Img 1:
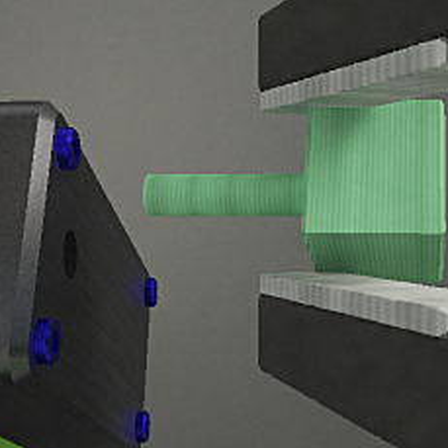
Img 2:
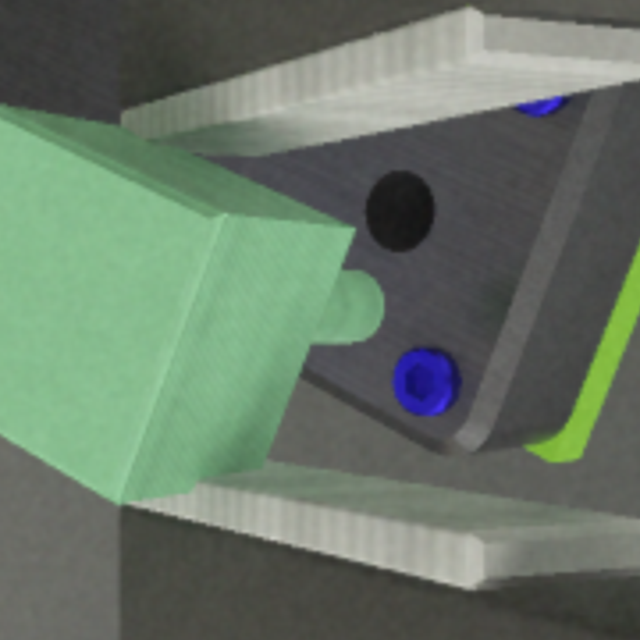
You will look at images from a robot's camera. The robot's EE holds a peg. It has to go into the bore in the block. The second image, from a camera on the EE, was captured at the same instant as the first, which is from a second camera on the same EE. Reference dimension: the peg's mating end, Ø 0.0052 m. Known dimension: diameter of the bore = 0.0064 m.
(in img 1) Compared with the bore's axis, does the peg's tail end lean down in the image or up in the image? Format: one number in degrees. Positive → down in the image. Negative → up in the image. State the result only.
1

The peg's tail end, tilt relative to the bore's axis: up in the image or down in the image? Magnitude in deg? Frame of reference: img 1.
down, 1°

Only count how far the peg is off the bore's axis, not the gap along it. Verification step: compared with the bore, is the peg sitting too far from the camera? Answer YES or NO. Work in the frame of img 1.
NO

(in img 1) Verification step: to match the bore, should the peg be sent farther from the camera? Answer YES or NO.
YES

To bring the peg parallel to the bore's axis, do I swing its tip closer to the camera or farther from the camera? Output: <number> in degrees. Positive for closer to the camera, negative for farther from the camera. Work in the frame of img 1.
8

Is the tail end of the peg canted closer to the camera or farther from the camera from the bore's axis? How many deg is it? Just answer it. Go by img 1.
closer, 8°
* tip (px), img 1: (149, 195)
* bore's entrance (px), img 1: (70, 254)
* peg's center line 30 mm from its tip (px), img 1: (394, 194)
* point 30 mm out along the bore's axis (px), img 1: (308, 250)
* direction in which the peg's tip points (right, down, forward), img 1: [-0.99, 0.00, 0.13]
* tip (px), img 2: (351, 306)
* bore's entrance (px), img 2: (399, 211)
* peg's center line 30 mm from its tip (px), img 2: (110, 300)
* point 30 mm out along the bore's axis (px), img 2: (141, 193)
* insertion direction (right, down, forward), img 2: [0.62, -0.02, 0.78]
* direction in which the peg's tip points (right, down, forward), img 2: [0.51, 0.00, 0.86]
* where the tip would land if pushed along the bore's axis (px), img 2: (429, 305)
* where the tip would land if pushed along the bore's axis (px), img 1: (63, 196)
